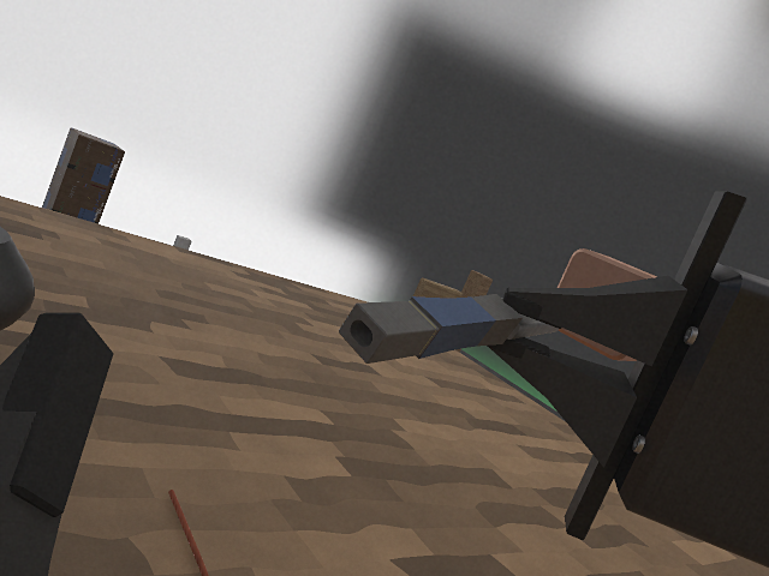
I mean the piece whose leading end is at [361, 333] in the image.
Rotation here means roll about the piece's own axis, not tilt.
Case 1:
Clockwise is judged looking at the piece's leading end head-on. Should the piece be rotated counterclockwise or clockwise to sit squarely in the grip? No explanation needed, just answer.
counterclockwise
